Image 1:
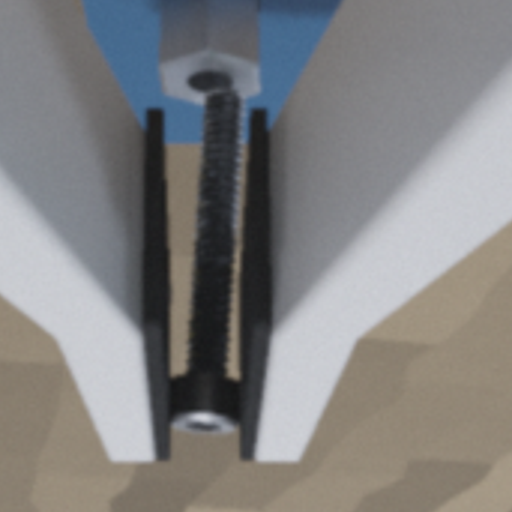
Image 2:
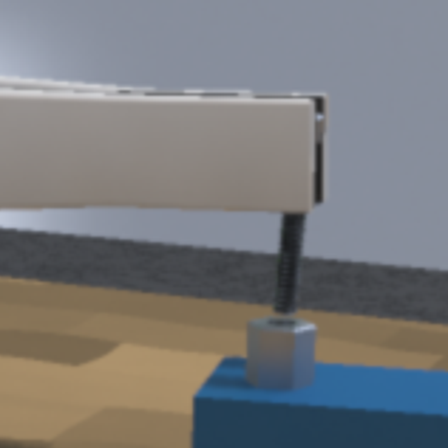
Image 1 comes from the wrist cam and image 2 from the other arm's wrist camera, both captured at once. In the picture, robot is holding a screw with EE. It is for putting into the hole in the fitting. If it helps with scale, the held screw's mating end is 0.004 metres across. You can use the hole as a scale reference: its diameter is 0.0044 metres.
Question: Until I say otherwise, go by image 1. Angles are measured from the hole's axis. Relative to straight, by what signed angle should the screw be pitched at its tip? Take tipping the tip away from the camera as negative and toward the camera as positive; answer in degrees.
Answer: -4°

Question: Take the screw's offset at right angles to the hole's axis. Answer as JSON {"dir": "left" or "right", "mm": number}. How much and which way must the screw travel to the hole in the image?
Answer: {"dir": "left", "mm": 1.4}

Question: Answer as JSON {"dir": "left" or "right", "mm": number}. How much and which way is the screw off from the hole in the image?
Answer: {"dir": "right", "mm": 1.4}

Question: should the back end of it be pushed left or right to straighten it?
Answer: right
